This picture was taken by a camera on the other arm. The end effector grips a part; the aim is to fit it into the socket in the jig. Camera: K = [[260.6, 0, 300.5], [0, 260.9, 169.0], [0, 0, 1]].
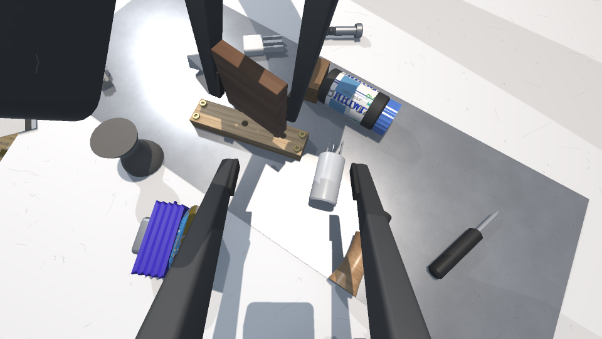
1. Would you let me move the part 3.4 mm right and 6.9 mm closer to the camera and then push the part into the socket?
Not yet. That move goes the wrong way. Twist the part 18° counterclockwise, as seen from its top. Shift the part 3.4 mm right and 6.9 mm farther from the camera. Then push it straight in.
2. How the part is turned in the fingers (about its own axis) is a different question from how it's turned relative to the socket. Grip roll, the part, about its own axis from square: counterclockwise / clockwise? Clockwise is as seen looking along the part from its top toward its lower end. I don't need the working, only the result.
Clockwise
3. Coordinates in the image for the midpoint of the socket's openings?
x=263, y=129
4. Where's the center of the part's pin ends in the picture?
x=258, y=122
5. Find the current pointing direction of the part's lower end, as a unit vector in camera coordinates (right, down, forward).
[-0.07, 0.33, 0.94]
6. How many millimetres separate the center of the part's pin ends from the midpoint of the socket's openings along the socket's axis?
27.2 mm
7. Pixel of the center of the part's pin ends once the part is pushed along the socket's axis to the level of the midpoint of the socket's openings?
x=261, y=136
